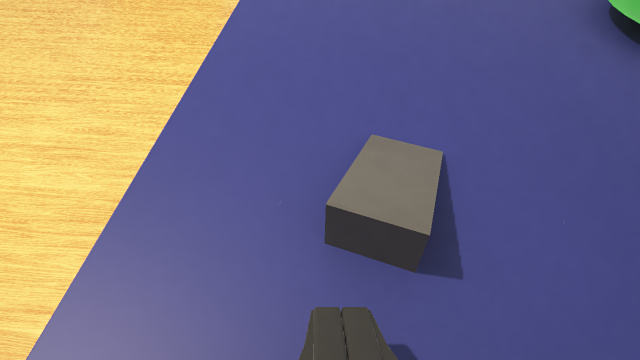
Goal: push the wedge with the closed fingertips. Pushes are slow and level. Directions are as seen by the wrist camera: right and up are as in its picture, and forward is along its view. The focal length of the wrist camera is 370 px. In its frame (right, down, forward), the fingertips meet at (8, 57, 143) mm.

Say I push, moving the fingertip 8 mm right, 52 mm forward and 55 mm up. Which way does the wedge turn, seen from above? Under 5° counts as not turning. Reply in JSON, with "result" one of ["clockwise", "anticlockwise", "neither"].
{"result": "clockwise"}

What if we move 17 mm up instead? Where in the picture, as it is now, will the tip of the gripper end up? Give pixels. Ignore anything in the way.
(340, 285)

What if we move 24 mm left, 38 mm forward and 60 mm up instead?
(286, 173)
